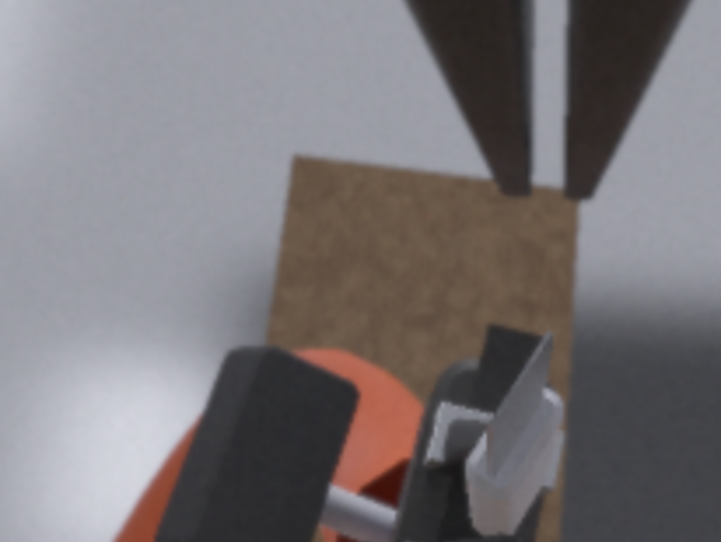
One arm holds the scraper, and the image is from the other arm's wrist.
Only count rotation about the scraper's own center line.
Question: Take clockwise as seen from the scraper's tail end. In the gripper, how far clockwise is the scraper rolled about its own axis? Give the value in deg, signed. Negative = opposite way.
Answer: -20.0

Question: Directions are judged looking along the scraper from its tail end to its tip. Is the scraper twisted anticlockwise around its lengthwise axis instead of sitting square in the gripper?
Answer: yes

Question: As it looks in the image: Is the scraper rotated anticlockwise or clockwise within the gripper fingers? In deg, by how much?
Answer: 20.0° clockwise

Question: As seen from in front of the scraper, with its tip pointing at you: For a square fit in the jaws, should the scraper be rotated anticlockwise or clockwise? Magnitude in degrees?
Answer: 20.0° anticlockwise
